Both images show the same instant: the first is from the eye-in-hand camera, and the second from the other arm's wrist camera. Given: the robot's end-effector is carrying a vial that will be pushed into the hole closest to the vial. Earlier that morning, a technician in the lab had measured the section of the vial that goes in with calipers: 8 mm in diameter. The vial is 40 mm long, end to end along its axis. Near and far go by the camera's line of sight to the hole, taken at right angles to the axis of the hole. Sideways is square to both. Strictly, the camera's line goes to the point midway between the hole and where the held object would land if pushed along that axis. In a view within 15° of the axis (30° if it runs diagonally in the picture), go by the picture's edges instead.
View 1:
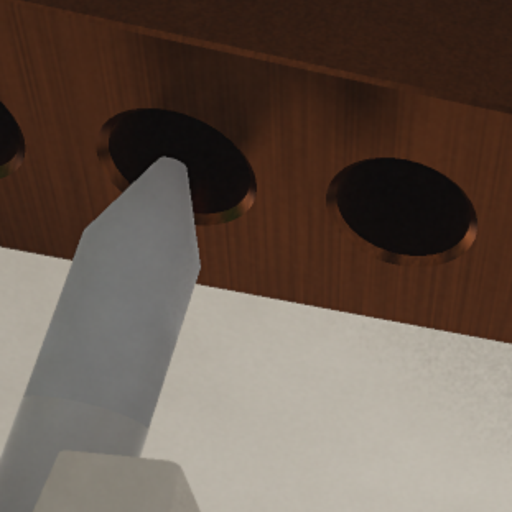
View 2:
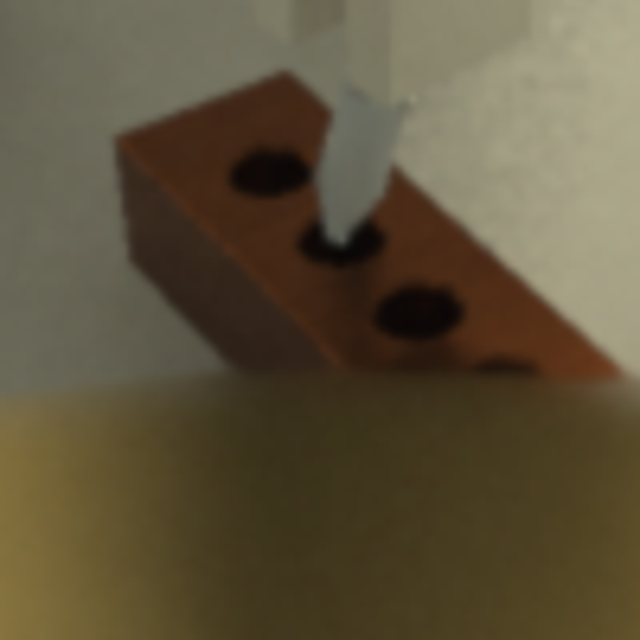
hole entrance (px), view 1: (177, 169)
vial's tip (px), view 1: (172, 164)
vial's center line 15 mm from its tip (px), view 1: (108, 352)
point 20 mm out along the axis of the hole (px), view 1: (77, 380)
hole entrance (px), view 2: (341, 237)
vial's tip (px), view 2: (334, 237)
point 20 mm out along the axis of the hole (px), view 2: (332, 98)
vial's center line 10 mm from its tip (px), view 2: (355, 164)
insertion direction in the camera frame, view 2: [0.06, 0.77, 0.63]
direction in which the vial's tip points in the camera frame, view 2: [-0.24, 0.84, 0.49]
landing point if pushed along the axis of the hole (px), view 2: (335, 240)
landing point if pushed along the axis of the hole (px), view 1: (174, 159)
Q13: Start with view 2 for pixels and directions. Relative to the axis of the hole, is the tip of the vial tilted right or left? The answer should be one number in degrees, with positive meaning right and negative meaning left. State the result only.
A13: -17
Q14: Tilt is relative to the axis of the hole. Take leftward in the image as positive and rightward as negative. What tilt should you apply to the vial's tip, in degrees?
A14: -17°
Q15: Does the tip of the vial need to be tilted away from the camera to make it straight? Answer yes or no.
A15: yes
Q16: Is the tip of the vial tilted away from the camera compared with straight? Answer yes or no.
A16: no
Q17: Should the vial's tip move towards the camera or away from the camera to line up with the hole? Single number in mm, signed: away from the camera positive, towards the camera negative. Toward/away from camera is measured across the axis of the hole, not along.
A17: 1
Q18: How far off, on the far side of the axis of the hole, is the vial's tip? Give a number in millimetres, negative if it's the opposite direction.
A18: -1
